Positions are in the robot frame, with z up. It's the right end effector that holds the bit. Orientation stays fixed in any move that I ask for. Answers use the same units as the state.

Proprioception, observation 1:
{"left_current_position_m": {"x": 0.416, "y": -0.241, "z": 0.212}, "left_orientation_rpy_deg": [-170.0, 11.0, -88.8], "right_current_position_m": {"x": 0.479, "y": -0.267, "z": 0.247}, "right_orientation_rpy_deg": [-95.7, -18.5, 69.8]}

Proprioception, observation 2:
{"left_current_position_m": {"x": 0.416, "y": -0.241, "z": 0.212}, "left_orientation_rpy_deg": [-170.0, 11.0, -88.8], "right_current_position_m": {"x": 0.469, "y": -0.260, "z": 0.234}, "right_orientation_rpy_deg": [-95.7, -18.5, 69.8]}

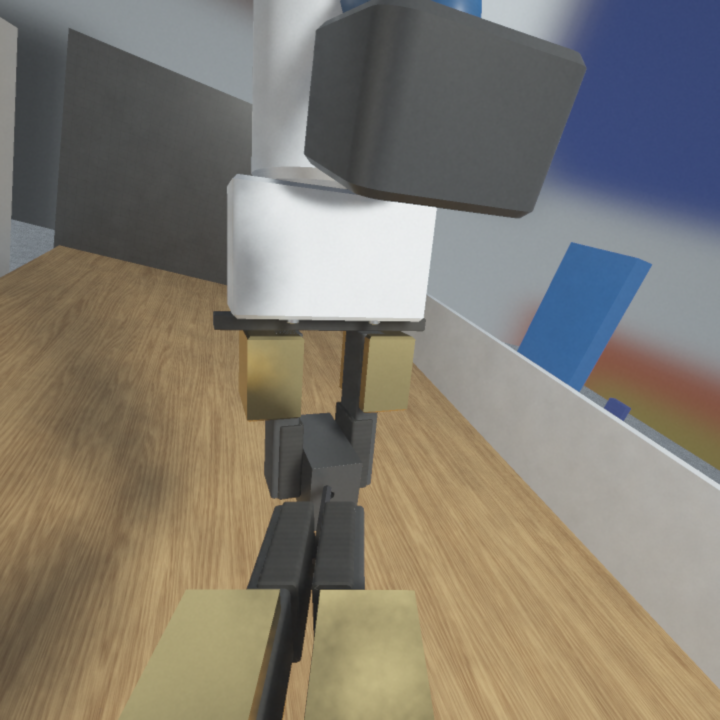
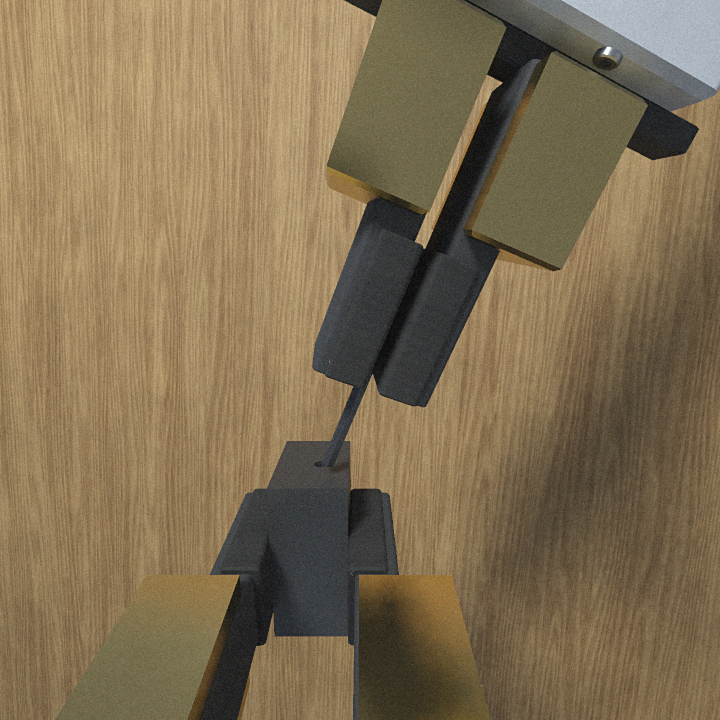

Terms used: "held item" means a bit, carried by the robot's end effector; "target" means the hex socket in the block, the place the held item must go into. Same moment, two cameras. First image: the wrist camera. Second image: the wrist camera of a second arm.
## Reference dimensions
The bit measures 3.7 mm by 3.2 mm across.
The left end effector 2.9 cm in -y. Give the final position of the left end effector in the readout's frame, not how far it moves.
{"x": 0.416, "y": -0.270, "z": 0.212}
